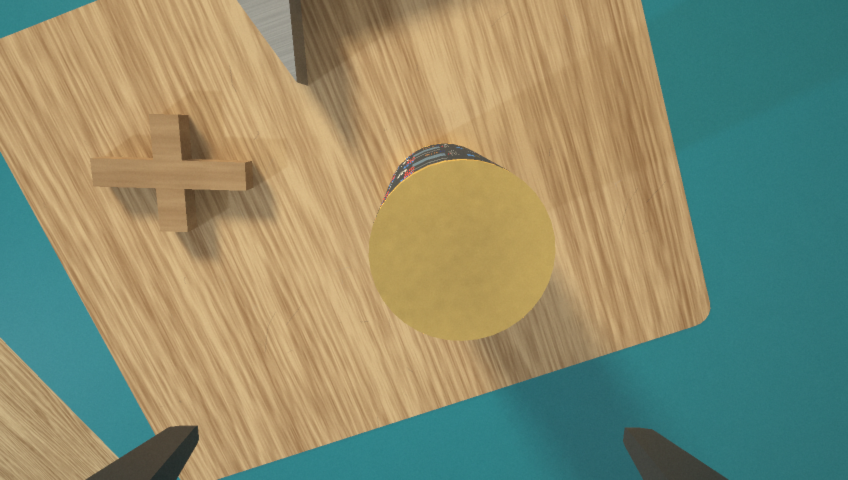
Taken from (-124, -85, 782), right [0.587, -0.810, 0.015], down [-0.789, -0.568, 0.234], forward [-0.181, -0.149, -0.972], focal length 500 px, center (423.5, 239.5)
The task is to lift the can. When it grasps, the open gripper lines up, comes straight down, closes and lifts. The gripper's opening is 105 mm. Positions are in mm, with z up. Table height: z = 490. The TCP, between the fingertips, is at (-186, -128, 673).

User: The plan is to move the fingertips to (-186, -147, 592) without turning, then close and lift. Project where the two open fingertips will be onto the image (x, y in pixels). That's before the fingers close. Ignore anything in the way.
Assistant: (323, 336) and (579, 338)

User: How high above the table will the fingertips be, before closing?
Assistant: 102 mm

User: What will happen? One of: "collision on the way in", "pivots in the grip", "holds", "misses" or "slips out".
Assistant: misses

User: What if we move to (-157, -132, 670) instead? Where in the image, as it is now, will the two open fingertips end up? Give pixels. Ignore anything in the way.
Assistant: (277, 348) and (706, 352)

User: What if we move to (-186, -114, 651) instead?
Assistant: (188, 360) and (556, 362)
